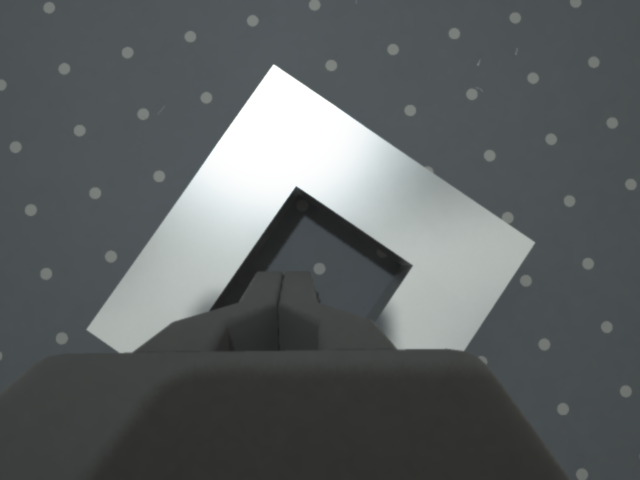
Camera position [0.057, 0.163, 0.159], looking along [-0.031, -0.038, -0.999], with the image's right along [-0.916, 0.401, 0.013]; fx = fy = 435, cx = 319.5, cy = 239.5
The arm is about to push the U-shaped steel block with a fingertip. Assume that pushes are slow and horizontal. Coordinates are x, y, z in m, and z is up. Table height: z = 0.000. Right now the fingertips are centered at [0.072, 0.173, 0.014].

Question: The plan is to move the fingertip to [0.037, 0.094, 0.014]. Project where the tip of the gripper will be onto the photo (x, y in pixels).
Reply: [288, 50]

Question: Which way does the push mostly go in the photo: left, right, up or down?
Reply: up

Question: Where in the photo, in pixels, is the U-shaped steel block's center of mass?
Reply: [324, 267]

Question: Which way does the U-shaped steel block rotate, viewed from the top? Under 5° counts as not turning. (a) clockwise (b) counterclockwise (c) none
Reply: a

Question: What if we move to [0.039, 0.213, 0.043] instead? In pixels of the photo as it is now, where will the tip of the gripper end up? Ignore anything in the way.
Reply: [452, 408]

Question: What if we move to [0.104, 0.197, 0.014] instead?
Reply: [223, 412]

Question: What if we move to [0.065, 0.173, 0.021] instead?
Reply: [304, 299]
